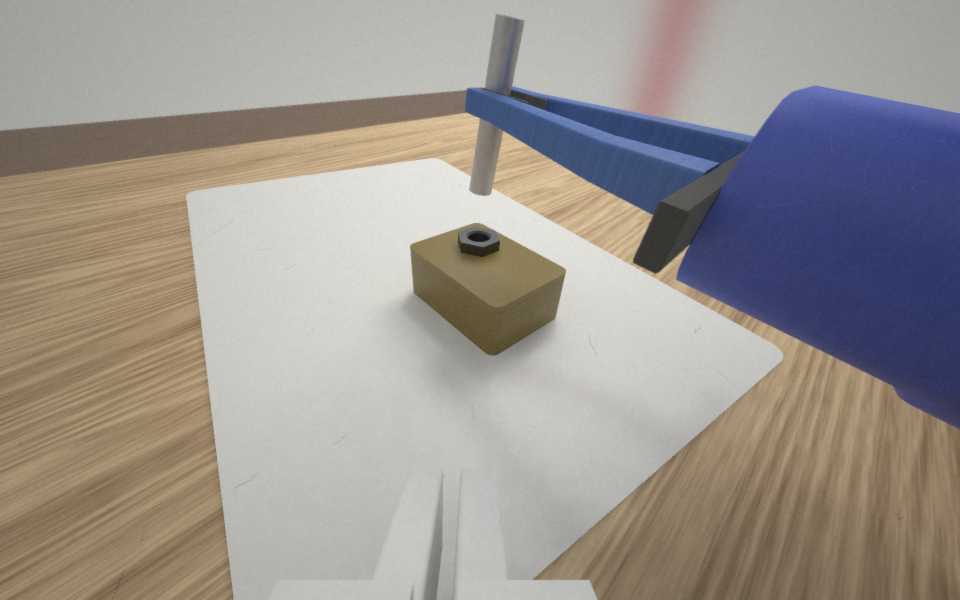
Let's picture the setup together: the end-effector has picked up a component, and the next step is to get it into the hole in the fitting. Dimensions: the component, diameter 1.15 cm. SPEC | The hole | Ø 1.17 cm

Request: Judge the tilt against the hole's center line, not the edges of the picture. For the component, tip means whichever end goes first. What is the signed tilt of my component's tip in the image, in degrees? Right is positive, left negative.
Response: -7°

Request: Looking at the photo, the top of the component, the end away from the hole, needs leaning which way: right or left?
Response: left

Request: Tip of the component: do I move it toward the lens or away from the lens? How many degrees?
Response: Toward the lens, 2°

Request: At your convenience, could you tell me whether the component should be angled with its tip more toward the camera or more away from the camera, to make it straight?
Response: Toward
